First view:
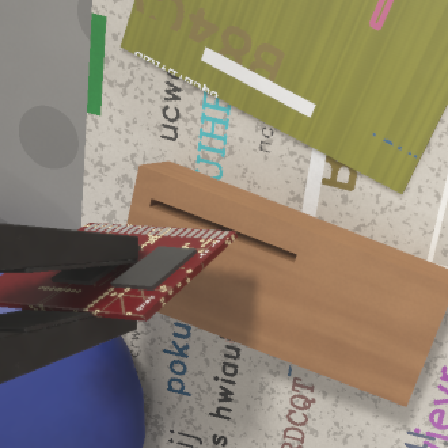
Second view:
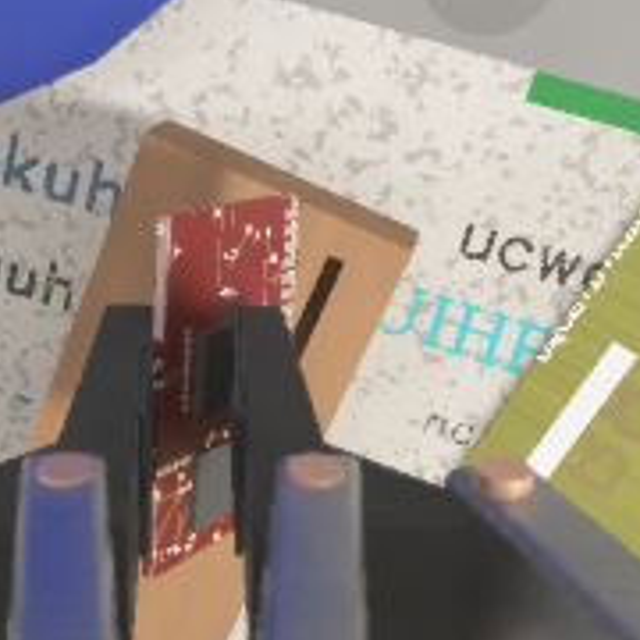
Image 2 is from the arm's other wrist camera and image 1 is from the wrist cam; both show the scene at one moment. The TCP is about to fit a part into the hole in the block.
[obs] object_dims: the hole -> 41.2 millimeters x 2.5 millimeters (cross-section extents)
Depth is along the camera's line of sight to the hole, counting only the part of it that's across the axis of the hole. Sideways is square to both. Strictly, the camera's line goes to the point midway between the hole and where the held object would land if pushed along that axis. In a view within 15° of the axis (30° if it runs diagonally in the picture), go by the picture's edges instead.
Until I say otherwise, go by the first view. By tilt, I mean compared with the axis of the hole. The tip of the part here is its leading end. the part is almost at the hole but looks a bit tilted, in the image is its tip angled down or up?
its tip is angled up.
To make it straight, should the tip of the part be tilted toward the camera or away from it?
The tip should be tilted 12° away from the camera.
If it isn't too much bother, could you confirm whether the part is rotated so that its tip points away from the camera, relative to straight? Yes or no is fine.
No
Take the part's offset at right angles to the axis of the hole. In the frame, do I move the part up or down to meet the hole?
down
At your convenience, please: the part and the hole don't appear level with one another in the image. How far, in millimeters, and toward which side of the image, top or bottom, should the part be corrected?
Toward the bottom, 6 mm
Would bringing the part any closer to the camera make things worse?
No
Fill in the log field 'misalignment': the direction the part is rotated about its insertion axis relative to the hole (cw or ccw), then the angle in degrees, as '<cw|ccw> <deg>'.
ccw 21
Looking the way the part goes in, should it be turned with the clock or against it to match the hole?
With it
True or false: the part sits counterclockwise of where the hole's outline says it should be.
True.
